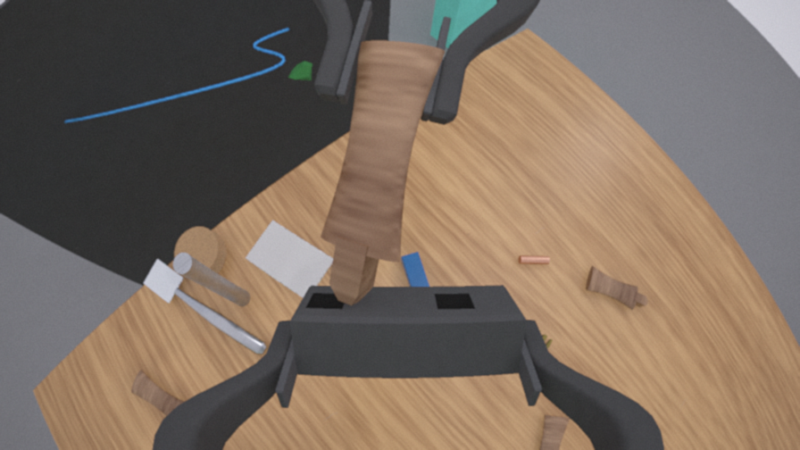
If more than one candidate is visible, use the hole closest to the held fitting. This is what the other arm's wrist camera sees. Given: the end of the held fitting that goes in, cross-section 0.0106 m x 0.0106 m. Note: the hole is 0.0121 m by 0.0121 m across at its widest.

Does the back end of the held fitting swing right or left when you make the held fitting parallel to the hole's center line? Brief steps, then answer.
Tip at (348, 300)
50 mm back along its center line: (378, 146)
If it were straight, that would be at (343, 143)
The difference has a component of 35.3 px right
At about 3.37 px/mm, that's 35.3 / 3.37 = 10.5 mm
Its back end leans asin(10.5 / 50) = 12° that way, so its tip points left
=> left
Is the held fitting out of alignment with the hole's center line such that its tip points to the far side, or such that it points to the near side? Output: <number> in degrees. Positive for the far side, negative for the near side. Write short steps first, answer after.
If it were straight, the held fitting would be seen about 65° from end-on
It's seen about 66° from end-on
Its back end leans 66 - 65 = 1° to the far side, so its tip points to the near side
=> -1
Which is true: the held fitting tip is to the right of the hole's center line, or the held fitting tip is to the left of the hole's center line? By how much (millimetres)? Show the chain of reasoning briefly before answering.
Tip at (348, 300), hole at (327, 300)
Gap along the axis ≈ 0.8 mm
Pushed straight in, it lands at (349, 303)
Its miss has a component of 21.7 px right
Scale that way ≈ 3.03 px/mm
Offset = 21.7 / 3.03 = 7.2 mm
=> right, 7.2 mm
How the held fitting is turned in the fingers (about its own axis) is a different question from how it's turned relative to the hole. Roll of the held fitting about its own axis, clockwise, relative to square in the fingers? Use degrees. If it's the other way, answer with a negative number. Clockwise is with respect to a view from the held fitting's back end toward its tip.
23
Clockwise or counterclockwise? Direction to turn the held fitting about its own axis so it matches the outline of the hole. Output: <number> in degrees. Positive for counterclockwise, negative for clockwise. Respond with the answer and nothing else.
23
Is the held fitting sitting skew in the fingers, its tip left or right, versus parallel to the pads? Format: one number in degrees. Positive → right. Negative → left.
1
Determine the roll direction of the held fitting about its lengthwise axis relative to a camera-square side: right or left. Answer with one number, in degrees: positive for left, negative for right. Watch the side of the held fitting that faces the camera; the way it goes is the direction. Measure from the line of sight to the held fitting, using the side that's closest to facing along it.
26
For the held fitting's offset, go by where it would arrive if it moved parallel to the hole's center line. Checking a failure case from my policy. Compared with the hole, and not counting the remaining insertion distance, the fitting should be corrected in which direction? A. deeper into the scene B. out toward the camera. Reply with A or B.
A
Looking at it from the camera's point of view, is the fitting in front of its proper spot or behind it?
front
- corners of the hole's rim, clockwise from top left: (313, 292), (347, 293), (342, 309), (305, 308)
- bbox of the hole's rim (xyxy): [305, 292, 347, 309]
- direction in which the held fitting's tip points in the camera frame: [-0.20, 0.96, 0.19]
